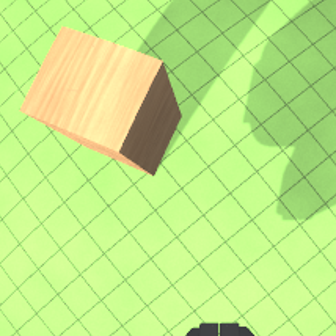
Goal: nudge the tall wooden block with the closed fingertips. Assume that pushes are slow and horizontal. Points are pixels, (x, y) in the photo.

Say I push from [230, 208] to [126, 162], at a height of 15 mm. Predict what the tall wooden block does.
It slides, and turns clockwise by about 35° (seen from above).
